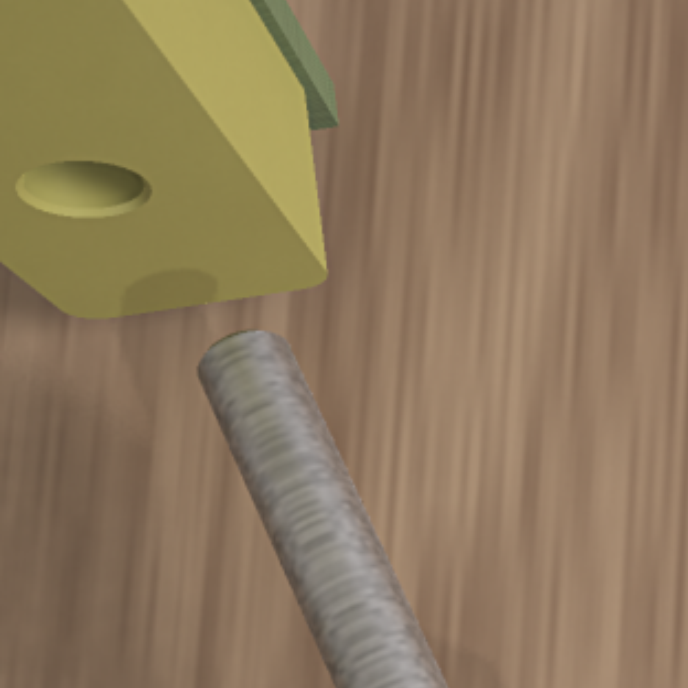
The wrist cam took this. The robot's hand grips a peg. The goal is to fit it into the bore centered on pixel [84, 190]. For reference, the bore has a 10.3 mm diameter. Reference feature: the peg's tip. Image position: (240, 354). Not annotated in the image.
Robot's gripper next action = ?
Swing the peg's tail end 14° left and 15° away from the camera, pivoting on its tip. Shift the peg 12.1 mm left and 4.3 mm toward the camera. Then push it straight in.

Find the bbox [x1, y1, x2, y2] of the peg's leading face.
[203, 329, 277, 377]

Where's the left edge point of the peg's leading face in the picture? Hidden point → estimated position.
(203, 363)

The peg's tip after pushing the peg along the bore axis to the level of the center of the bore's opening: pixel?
(223, 209)

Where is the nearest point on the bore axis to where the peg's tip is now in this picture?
(101, 341)
